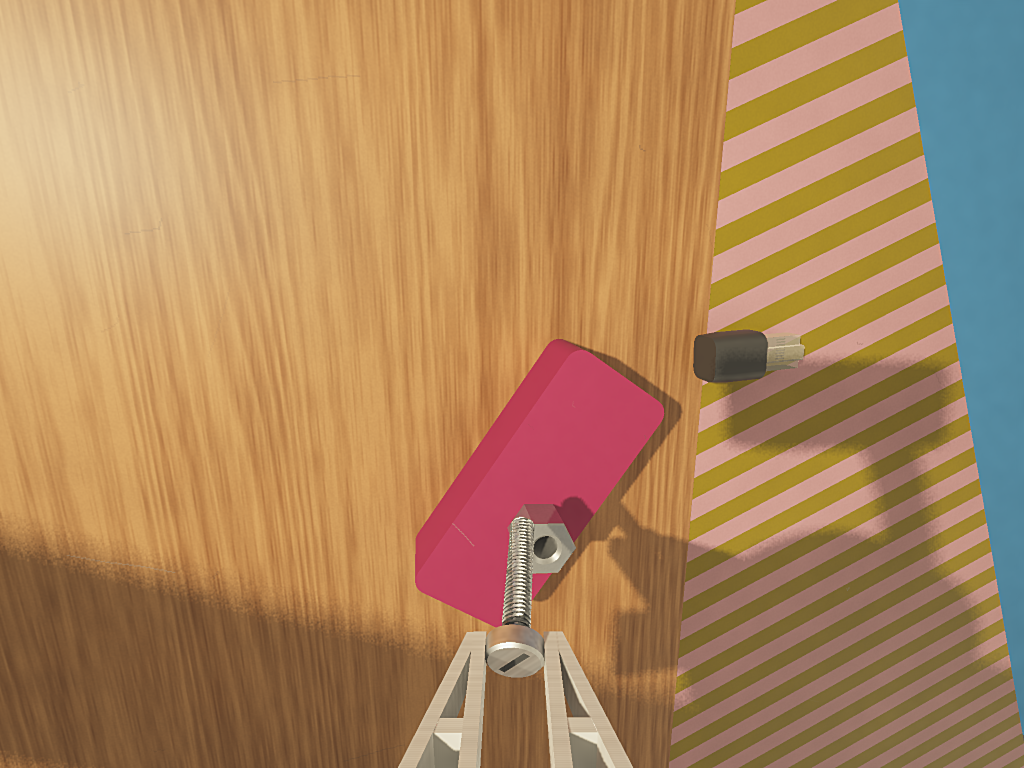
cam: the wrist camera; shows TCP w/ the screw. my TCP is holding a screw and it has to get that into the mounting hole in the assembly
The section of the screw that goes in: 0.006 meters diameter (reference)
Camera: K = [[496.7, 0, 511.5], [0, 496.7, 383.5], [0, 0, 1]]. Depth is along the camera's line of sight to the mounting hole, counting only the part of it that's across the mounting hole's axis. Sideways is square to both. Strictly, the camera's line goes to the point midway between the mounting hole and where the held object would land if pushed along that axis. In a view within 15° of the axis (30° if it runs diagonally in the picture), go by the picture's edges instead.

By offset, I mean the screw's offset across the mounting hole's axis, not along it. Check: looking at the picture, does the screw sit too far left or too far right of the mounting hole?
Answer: Too far left
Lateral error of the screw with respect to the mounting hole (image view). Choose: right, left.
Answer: Left
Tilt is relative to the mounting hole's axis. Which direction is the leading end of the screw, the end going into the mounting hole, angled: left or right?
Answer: right
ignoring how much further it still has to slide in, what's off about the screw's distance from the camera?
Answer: it's too close
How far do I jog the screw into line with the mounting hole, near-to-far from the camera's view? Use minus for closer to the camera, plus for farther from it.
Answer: +18.9 mm
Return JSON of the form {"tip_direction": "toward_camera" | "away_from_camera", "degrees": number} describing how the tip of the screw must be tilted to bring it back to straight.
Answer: {"tip_direction": "away_from_camera", "degrees": 13}
